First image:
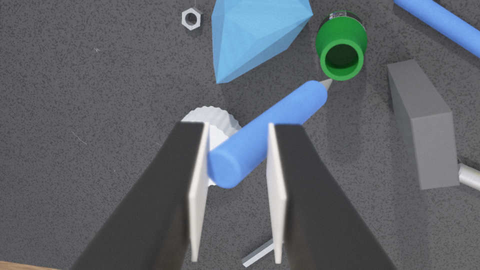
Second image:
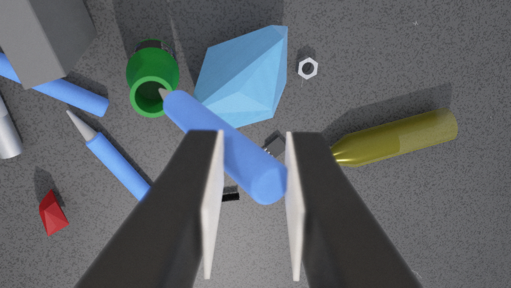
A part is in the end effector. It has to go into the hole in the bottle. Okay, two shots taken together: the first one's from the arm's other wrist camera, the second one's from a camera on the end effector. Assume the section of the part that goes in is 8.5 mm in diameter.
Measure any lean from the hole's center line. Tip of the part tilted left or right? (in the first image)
Right

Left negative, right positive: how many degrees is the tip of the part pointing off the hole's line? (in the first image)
16.6°

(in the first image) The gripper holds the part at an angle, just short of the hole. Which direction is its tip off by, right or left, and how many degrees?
Right, 16.6 degrees

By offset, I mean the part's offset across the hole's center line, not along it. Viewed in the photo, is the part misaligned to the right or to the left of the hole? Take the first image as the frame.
Left

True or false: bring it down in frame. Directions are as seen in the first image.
False

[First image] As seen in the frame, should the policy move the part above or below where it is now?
Above

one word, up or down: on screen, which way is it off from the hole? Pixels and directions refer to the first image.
down
